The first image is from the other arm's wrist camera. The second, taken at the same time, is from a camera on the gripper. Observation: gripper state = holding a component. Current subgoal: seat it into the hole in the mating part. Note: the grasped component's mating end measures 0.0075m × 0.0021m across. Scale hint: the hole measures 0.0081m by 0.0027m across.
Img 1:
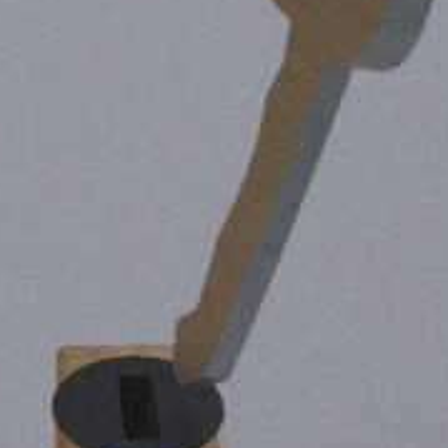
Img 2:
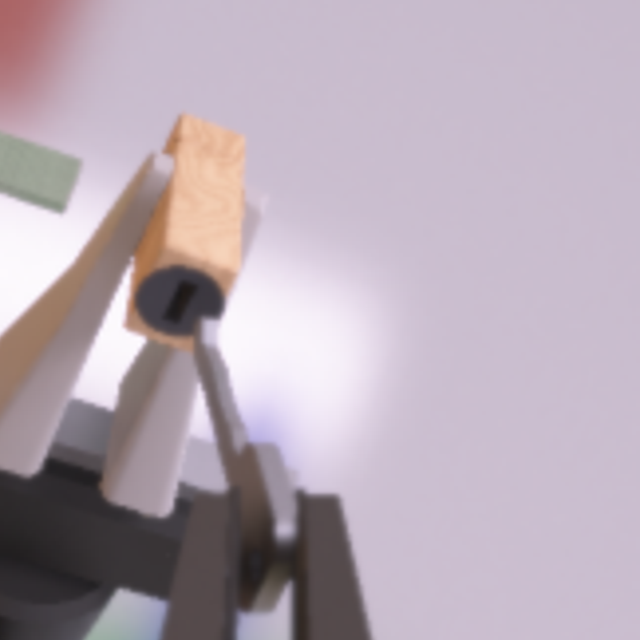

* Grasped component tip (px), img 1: (189,378)
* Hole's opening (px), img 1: (138,406)
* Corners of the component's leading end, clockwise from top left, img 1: (172,368), (197,370), (205,387), (180,386)
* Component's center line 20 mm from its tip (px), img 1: (276,155)
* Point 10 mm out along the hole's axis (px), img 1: (145,303)
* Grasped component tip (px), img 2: (202,322)
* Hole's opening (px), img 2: (179,302)
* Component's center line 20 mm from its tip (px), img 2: (229,422)
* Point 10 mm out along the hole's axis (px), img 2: (175,344)
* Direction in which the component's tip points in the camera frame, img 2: [-0.21, -0.81, 0.55]
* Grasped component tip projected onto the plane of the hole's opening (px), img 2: (203,311)
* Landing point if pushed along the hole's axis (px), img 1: (186,406)
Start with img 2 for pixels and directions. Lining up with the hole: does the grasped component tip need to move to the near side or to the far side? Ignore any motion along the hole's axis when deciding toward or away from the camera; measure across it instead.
Near side
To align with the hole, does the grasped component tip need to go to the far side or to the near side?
Near side
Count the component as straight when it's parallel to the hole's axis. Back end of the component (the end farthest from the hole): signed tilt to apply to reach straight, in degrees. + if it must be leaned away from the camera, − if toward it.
-4°
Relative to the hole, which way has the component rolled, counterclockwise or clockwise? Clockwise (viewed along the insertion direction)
Counterclockwise
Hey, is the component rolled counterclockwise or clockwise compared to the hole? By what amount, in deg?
9° counterclockwise
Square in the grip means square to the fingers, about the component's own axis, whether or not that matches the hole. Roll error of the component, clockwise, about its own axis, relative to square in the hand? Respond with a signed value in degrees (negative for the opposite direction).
15
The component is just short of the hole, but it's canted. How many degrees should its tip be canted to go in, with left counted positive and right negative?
-14°
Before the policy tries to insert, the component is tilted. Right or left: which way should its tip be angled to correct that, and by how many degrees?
Right, 14 degrees
